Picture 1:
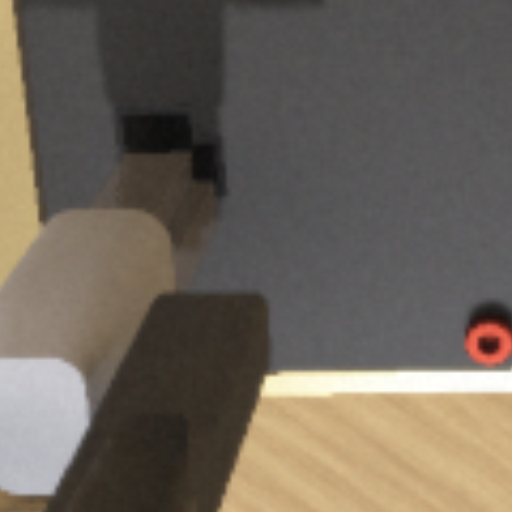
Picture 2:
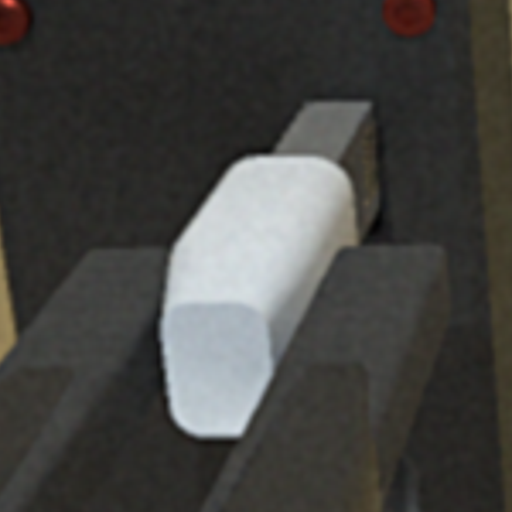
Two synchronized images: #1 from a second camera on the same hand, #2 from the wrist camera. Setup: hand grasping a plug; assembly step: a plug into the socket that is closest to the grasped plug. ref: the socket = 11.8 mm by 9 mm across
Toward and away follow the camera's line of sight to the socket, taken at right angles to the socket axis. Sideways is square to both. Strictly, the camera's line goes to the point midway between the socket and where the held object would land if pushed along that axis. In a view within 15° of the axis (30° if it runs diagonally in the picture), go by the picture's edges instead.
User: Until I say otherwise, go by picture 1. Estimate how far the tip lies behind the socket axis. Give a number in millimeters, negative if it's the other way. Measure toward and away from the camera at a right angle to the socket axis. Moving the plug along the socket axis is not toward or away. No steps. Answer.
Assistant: 3.4
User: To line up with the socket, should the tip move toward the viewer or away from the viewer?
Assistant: toward
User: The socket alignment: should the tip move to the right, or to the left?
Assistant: left
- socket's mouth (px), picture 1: (161, 167)
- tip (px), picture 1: (163, 203)
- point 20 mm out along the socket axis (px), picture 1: (89, 286)
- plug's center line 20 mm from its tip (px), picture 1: (92, 326)
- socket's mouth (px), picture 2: (347, 186)
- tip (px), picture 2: (344, 152)
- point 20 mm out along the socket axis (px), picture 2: (280, 308)
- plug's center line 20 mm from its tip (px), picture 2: (275, 272)
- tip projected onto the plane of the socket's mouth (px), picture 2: (345, 151)
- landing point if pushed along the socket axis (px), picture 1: (164, 202)
